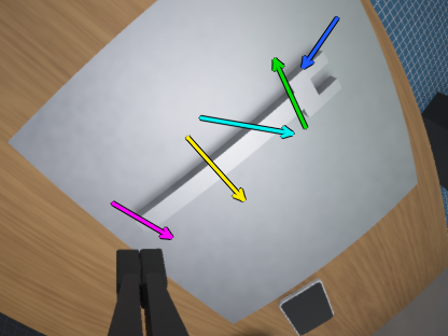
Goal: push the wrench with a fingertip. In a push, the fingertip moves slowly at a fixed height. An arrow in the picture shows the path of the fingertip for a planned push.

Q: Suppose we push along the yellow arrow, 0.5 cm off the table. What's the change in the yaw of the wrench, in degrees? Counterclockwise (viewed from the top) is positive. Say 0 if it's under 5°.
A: 35
